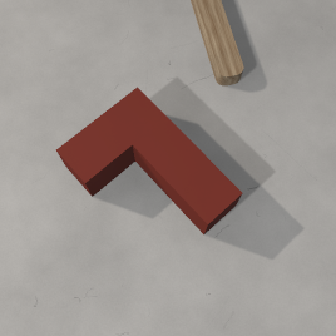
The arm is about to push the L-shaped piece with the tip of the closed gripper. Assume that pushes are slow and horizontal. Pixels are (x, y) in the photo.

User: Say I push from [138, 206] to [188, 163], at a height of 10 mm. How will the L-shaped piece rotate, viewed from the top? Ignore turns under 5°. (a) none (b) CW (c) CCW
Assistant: c
